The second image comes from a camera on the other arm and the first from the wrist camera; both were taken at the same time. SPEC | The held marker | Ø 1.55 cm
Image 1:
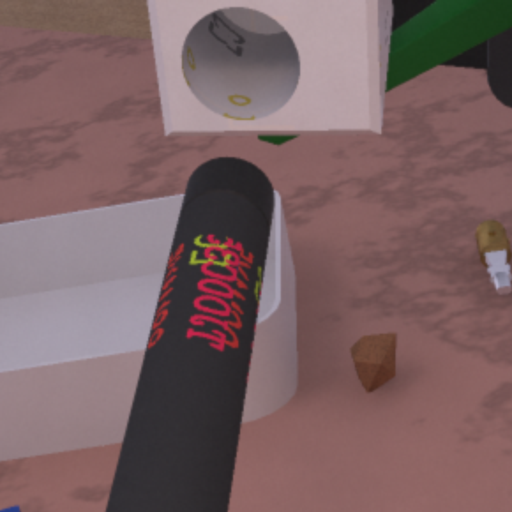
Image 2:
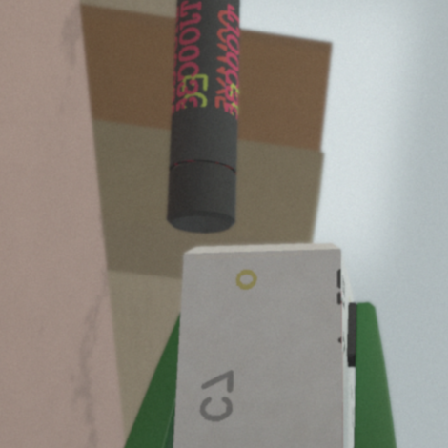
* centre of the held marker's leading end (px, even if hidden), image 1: (230, 194)
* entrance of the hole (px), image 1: (240, 65)
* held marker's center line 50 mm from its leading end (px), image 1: (196, 366)
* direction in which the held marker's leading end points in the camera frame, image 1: [0.04, -0.66, 0.75]
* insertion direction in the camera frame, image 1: [0.07, -0.65, 0.75]
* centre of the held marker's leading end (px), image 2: (201, 224)
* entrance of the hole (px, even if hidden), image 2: (276, 273)
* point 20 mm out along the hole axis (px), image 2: (278, 189)
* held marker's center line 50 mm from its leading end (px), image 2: (207, 32)
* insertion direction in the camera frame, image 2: [0.03, 0.96, -0.29]
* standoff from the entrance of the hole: 12.6 mm
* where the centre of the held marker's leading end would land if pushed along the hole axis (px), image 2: (198, 278)
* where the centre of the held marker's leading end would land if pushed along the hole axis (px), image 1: (239, 159)
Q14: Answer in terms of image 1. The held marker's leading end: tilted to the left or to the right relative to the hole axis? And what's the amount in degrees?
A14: left, 1°
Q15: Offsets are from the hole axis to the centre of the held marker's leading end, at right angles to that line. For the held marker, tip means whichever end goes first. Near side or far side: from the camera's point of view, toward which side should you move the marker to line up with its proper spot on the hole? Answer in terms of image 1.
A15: Near side
